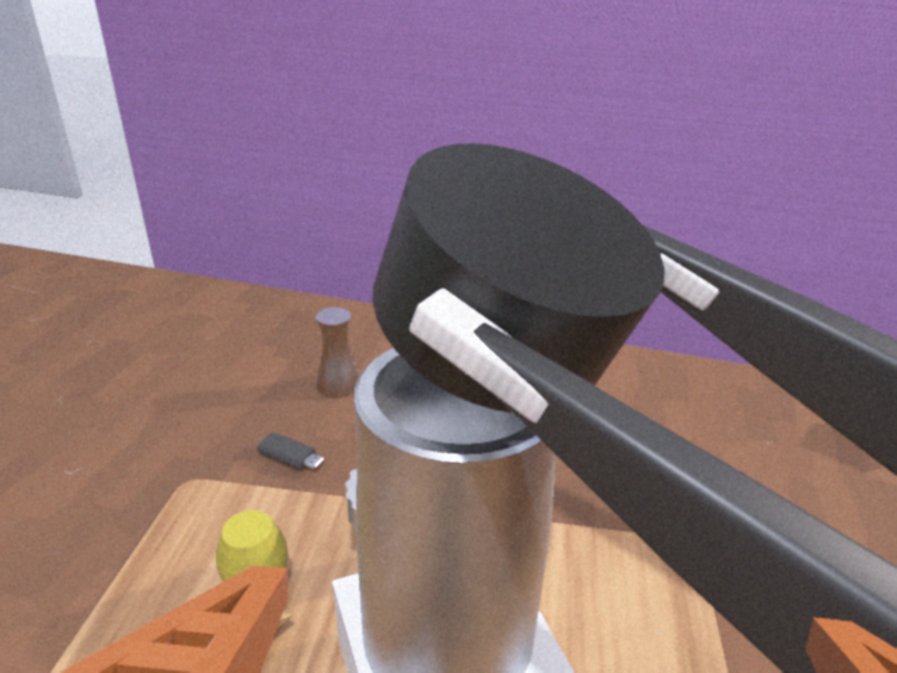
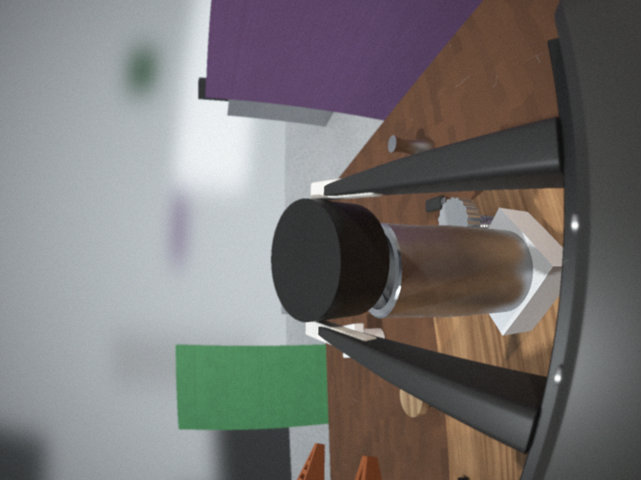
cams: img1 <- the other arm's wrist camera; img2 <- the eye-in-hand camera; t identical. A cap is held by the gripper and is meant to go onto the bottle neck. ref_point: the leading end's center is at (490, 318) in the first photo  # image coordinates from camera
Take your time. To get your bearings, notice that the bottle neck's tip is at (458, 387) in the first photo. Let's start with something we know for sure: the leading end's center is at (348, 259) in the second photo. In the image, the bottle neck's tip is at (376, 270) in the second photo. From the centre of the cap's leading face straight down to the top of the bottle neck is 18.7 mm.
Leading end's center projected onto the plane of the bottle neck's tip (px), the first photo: (485, 382)
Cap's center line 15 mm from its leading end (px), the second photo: (325, 260)
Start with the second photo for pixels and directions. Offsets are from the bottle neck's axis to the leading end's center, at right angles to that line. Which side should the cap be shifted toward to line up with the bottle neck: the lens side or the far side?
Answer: the far side
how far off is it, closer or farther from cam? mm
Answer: closer, 5.0 mm
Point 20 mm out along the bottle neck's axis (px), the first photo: (461, 318)
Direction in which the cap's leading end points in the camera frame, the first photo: [-0.31, 0.69, 0.65]
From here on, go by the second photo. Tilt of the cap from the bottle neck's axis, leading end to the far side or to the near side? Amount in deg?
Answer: Far side, 20 degrees
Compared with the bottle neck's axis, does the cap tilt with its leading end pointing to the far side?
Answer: Yes
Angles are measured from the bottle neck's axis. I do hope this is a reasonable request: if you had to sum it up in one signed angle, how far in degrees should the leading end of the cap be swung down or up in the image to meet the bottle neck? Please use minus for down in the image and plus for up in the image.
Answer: -2°
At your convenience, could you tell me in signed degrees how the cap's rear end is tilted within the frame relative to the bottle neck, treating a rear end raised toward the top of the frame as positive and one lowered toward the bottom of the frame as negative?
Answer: -2°
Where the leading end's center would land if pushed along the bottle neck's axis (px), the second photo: (381, 260)
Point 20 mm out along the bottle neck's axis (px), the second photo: (342, 269)
